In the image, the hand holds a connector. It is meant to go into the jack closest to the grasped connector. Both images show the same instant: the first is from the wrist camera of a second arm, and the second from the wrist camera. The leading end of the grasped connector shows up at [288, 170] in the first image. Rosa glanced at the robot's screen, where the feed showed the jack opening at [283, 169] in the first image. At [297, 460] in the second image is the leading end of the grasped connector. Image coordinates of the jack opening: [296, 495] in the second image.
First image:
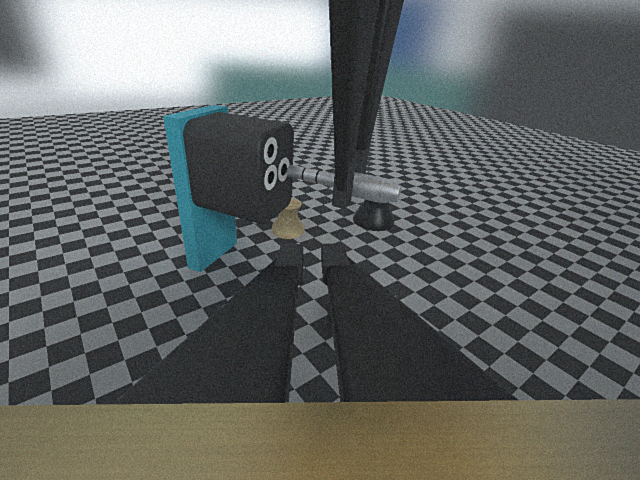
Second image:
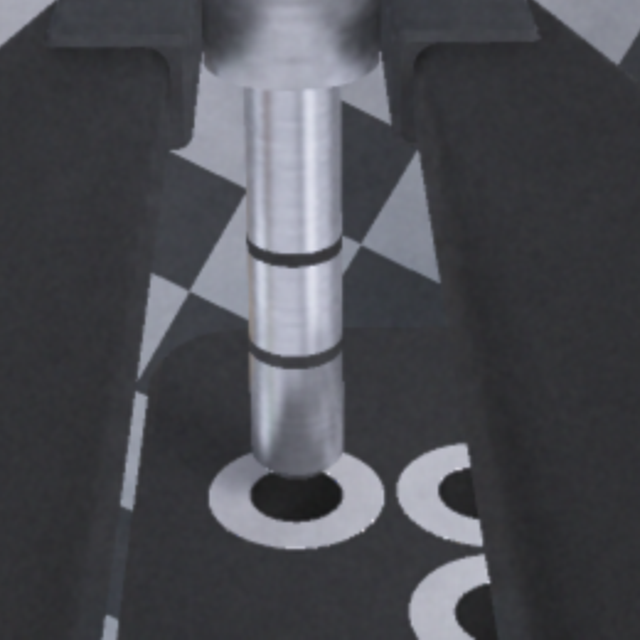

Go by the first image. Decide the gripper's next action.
It's lined up and straight, so guide it straight in.
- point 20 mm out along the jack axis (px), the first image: [319, 177]
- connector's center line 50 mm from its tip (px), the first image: [383, 190]
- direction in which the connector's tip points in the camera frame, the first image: [-0.91, -0.26, 0.34]
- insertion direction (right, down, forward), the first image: [-0.91, -0.26, 0.34]
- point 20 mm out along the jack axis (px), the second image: [292, 235]
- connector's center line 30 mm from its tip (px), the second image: [291, 57]
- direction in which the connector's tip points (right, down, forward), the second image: [0.02, 0.96, 0.28]
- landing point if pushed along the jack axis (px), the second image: [298, 495]
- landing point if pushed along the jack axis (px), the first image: [283, 169]
